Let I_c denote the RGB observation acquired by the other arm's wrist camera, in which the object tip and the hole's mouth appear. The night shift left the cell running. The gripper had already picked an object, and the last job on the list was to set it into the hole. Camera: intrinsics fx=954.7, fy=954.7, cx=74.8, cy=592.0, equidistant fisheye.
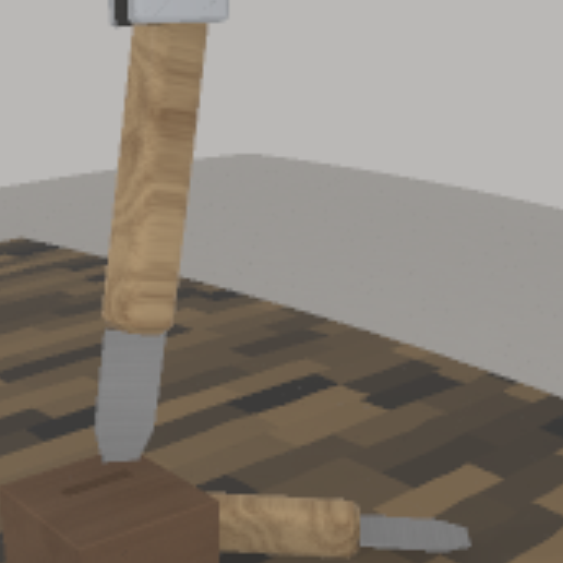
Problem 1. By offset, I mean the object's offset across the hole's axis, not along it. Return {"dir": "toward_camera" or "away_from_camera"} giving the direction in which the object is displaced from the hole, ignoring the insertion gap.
{"dir": "away_from_camera"}
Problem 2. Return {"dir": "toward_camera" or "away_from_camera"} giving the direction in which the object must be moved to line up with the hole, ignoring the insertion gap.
{"dir": "toward_camera"}
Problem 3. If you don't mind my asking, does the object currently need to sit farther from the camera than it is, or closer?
closer
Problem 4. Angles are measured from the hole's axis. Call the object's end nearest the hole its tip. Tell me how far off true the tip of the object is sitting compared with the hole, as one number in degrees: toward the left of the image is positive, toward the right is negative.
9°
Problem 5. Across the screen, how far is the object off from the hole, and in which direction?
6 mm to the right
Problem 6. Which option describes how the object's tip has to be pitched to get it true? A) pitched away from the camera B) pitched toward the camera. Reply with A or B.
A
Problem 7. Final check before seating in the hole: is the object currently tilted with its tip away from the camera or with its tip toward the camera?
It is tilted with its tip 8° toward the camera.
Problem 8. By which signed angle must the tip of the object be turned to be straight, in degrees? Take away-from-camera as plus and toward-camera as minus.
+8°
